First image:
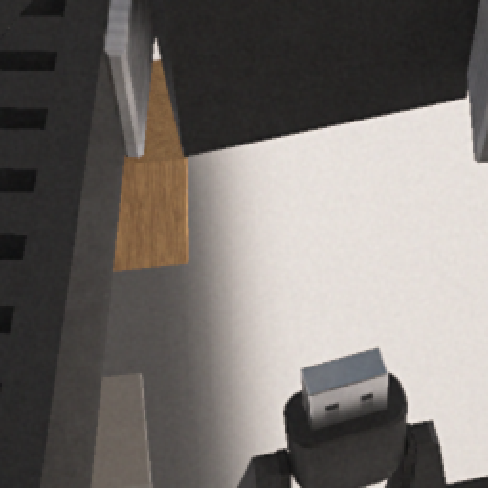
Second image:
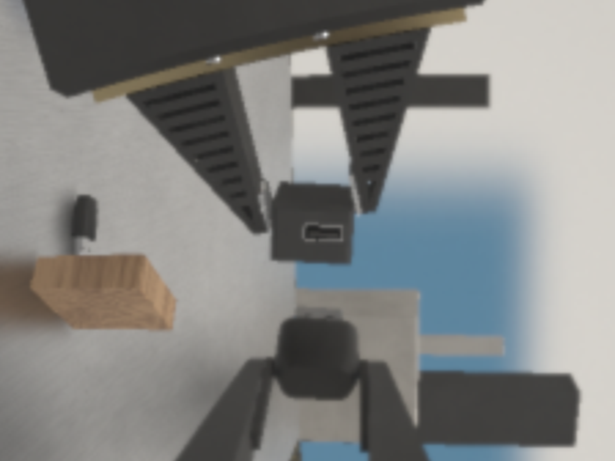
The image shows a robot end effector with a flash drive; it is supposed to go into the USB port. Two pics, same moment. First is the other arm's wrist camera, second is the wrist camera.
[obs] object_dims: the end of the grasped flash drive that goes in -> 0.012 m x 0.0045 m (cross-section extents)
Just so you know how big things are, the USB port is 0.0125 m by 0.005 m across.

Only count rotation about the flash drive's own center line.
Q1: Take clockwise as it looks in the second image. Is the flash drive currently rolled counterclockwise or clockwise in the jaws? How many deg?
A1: Clockwise, 4°
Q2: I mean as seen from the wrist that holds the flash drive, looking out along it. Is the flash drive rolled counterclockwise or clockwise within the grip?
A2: Clockwise
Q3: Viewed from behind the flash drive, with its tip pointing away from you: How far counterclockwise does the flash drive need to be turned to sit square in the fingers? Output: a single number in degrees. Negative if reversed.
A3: +4
